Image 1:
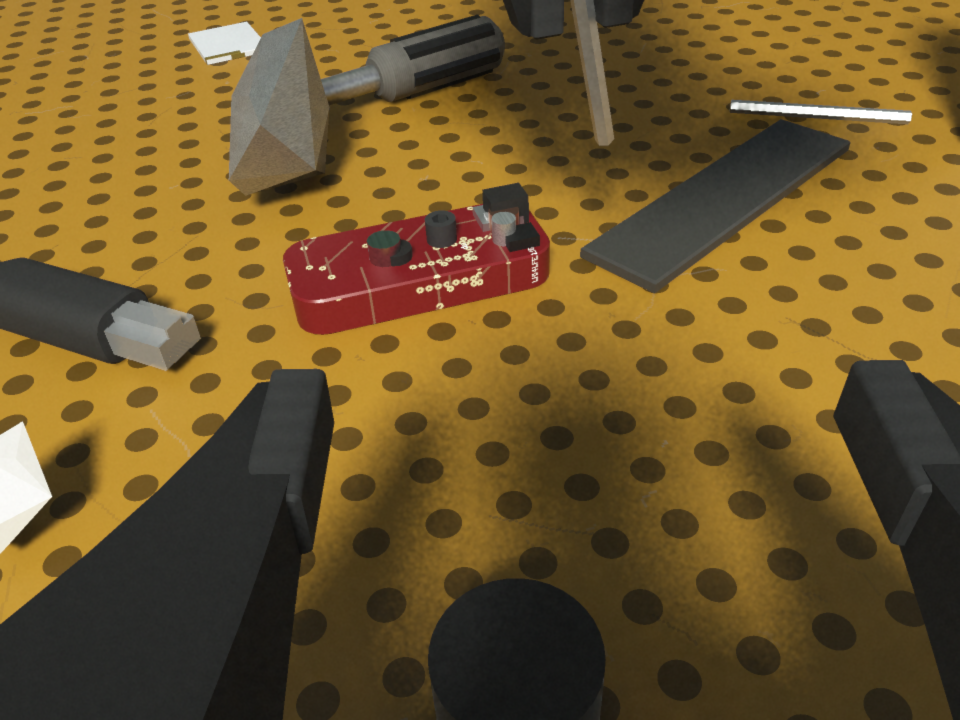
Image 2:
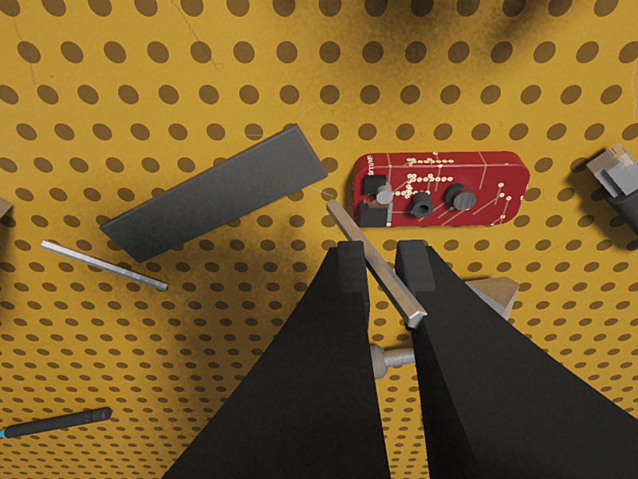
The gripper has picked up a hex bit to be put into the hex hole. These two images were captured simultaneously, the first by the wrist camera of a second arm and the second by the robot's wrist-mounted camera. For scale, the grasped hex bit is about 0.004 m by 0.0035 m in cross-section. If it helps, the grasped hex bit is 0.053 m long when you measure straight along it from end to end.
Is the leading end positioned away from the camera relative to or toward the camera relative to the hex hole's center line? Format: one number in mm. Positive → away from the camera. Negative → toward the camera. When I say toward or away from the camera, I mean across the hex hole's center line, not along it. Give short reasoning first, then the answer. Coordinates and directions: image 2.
Image 2: leading end at (331, 205), hex hole at (423, 209)
Image 1: leading end at (604, 140), hex hole at (440, 218)
Let g be the gap along the axis, d the offset away from image 2's camera, and s the offset to the right in image 2
s ≈ -27.7 mm
In image 2 it looks -8.4 mm out along the axis: 0.62 g + 0.77 d + 0.11 s = -8.4
In image 1 it looks 13.3 mm out along the axis: 0.85 g + 0.47 d - 0.22 s = 13.3
Solving: g = 22.2 mm, d = -24.8 mm
=> -24.8
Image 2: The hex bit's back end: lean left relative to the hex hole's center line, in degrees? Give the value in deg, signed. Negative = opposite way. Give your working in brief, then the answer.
Leading end at (331, 205)
50 mm back along its center line: (410, 310)
If it were straight, that would be at (334, 360)
The difference has a component of 84.6 px right
At about 5.39 px/mm, that's 84.6 / 5.39 = 15.7 mm
Its back end leans asin(15.7 / 50) = 18° that way, so its leading end points left
=> -18
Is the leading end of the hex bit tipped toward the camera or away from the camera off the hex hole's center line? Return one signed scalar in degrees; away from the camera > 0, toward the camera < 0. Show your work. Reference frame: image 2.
If it were straight, the hex bit would be seen about 36° from end-on
It's seen about 28° from end-on
Its back end leans 36 - 28 = 8° toward the camera, so its leading end points away from the camera
=> 8
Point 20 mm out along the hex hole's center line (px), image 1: (433, 139)
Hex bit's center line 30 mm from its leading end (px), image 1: (584, 18)
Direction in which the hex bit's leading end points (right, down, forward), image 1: [0.24, 0.51, 0.82]
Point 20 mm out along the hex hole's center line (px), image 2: (434, 247)
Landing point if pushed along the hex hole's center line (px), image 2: (331, 164)
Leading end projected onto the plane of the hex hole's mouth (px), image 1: (599, 232)
